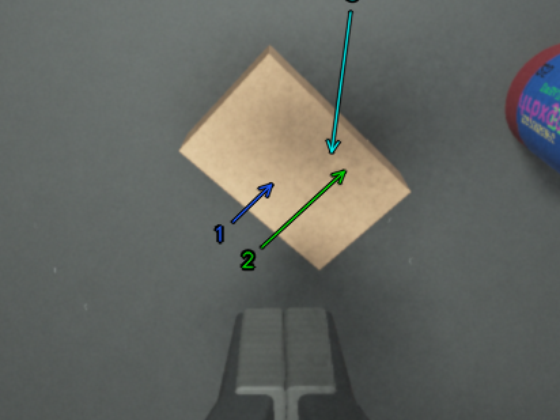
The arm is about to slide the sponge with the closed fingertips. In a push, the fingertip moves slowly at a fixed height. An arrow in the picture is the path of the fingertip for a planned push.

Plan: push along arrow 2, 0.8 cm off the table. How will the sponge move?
It slides, and turns counterclockwise by about 45° (seen from above).
